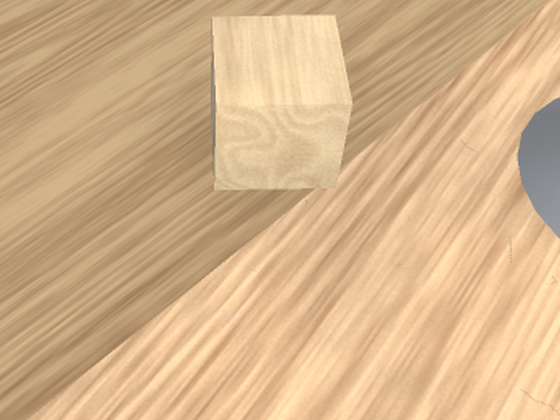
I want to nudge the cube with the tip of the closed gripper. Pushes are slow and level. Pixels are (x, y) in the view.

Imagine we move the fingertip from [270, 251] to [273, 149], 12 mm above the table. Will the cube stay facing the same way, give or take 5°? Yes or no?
Yes

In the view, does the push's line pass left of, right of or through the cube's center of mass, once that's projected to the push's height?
Through it

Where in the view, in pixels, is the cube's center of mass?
[274, 102]

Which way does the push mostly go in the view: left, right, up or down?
up
